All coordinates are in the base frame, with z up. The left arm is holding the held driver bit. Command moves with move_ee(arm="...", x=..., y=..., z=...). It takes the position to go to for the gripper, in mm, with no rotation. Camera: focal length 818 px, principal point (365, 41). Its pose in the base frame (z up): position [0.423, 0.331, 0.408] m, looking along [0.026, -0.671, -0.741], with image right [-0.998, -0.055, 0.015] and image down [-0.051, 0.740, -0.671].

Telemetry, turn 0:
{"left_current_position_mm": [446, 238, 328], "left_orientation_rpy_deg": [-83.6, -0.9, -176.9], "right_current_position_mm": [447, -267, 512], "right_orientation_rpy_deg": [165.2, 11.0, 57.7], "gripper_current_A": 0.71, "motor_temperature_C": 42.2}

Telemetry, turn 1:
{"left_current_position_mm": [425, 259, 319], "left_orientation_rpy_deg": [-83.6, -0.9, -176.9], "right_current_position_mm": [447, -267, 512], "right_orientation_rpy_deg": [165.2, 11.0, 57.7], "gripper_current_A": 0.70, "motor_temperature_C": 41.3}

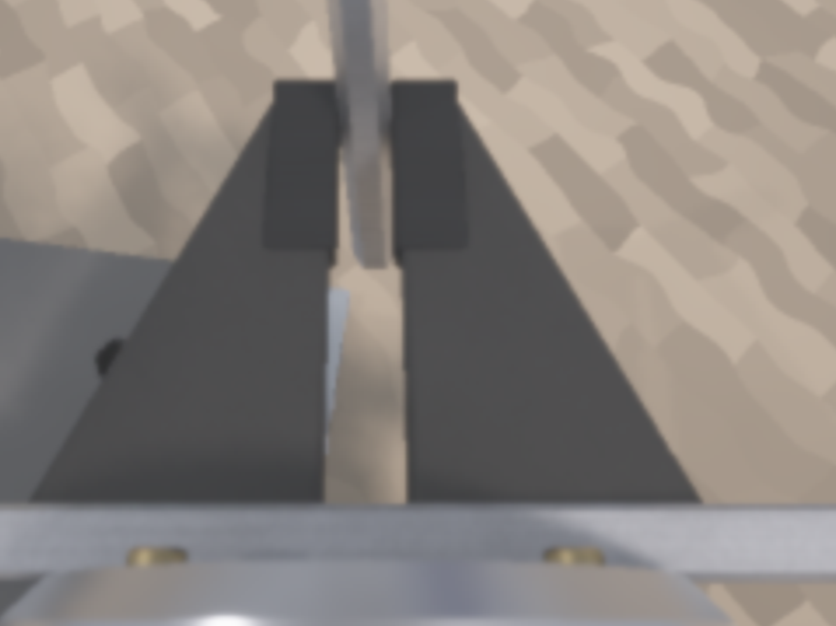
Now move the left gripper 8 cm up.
move_ee(arm="left", x=425, y=259, z=399)

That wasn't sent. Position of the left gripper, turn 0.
[446, 238, 328]

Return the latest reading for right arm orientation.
[165.2, 11.0, 57.7]
